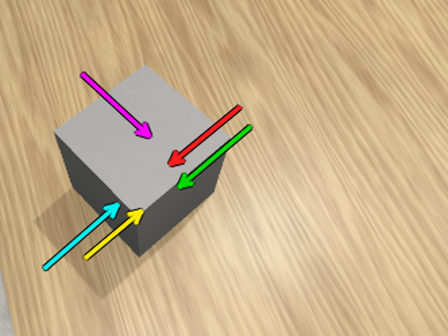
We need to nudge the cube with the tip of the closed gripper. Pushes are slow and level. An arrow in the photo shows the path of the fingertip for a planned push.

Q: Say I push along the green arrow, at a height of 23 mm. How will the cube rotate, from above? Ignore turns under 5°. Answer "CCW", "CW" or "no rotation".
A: CW
